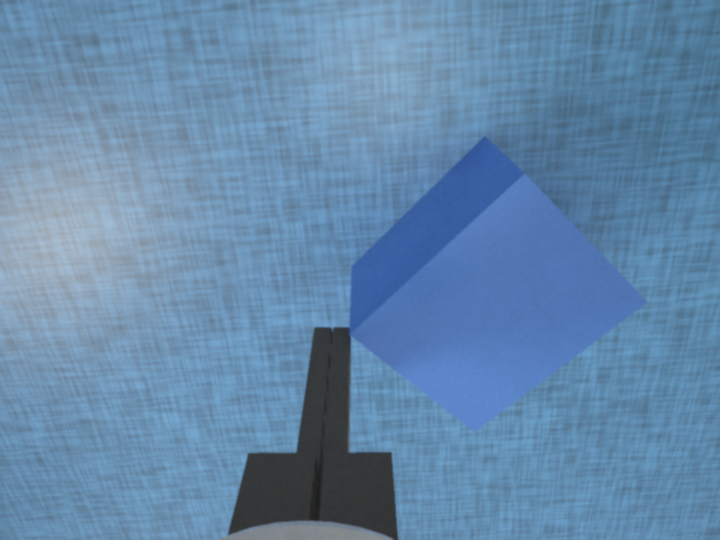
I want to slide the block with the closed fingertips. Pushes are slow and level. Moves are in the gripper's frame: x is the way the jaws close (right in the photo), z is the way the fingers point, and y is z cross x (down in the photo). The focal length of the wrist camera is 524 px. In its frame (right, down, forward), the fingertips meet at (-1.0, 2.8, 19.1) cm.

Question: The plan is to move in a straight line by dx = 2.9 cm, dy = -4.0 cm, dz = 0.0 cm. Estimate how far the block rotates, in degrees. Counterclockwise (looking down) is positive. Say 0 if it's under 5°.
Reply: -37
